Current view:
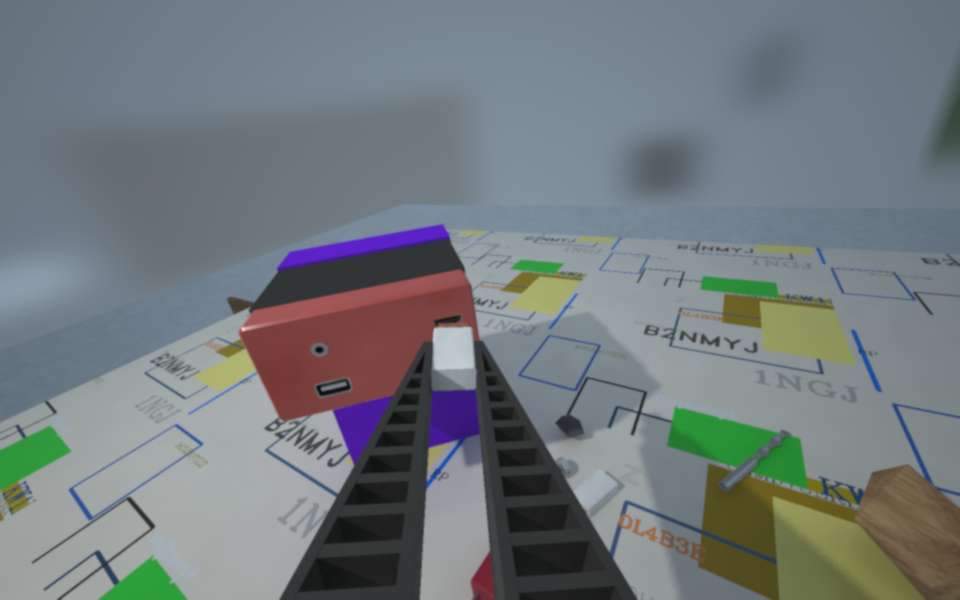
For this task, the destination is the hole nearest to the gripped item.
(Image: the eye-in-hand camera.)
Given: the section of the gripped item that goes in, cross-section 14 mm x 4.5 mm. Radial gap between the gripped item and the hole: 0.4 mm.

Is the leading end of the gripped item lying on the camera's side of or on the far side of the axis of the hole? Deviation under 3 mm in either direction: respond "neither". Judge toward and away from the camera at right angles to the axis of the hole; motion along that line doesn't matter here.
camera's side
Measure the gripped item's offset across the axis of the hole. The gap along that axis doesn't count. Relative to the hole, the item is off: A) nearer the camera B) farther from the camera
A
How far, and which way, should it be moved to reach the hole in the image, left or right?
1.6 mm left
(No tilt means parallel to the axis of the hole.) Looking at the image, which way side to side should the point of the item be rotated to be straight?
Left
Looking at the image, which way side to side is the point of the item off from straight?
Right
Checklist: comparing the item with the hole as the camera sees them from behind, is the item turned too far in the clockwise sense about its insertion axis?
Yes
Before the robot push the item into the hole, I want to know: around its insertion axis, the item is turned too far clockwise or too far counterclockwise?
Too far clockwise
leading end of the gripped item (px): [453, 326]
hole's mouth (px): [448, 321]
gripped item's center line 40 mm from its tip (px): [453, 377]
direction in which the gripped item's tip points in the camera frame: [-0.07, -0.43, 0.90]
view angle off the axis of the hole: 29°
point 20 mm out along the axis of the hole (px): [454, 340]
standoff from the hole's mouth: 15.8 mm
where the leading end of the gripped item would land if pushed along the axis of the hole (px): [448, 312]
